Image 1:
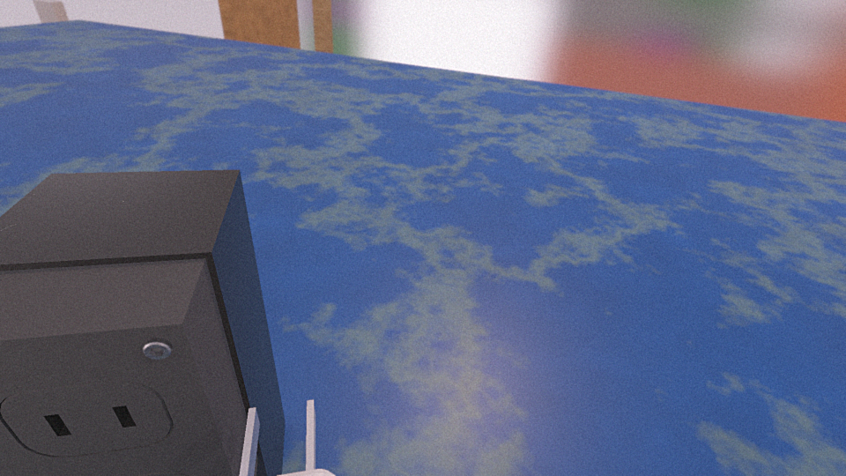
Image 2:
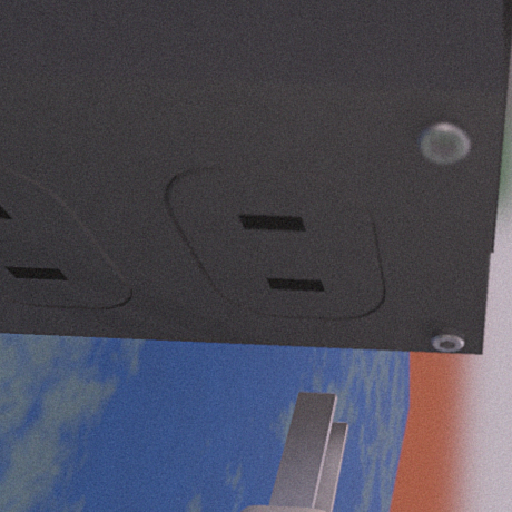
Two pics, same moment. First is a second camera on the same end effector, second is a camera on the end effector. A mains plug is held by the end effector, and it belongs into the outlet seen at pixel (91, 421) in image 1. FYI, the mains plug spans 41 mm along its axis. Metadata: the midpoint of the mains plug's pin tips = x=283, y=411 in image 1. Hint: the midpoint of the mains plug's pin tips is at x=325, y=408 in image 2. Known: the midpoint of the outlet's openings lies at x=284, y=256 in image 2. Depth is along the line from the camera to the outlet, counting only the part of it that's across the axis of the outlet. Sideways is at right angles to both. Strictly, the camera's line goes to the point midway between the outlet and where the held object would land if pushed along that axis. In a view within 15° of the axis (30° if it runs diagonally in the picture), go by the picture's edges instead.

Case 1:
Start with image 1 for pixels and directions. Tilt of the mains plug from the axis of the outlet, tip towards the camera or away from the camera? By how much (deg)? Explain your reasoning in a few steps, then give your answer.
Tip at x=283, y=411
10 mm back along its center line: x=280, y=451
If it were straight, that would be at x=280, y=451
The difference has a component of 0.0 px away from the camera
At about 2.95 px/mm, that's 0.0 / 2.95 = 0.0 mm
Its back end leans asin(0.0 / 10) = 0° that way
So: 0 deg

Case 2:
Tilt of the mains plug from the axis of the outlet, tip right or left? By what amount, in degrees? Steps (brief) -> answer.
Tip at x=283, y=411
10 mm back along its center line: x=280, y=451
If it were straight, that would be at x=280, y=451
The difference has a component of 0.0 px left
At about 4.75 px/mm, that's 0.0 / 4.75 = 0.0 mm
Its back end leans asin(0.0 / 10) = 0° that way
So: 0 deg

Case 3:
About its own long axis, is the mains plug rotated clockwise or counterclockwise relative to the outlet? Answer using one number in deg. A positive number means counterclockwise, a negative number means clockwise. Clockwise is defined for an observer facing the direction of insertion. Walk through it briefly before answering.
Across its tip, its midline runs from x=251, y=415 to x=314, y=406
Matched to the outlet, that would run from x=251, y=415 to x=314, y=406
So it's rolled about 0°
So: 0

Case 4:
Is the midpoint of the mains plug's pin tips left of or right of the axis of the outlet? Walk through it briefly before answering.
Tip at x=283, y=411, outlet at x=91, y=421
Gap along the axis ≈ 3.1 mm
Pushed straight in, it lands at x=284, y=399
Its miss has a component of 183.3 px right
Scale that way ≈ 4.82 px/mm
Offset = 183.3 / 4.82 = 38.0 mm
So: right
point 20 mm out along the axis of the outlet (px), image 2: x=231, y=411
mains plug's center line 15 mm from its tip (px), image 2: x=304, y=500
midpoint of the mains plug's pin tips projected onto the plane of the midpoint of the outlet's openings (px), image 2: x=329, y=391

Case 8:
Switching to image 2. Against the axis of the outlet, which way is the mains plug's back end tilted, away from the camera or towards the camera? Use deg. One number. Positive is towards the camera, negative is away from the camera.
0

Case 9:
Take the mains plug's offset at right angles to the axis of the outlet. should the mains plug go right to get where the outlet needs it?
no

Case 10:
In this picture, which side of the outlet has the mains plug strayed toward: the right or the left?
It has strayed toward the right.

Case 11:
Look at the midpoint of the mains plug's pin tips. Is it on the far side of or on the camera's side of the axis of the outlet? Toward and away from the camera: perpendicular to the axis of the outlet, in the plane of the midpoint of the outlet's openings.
far side

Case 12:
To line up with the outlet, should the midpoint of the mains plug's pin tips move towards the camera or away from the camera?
towards
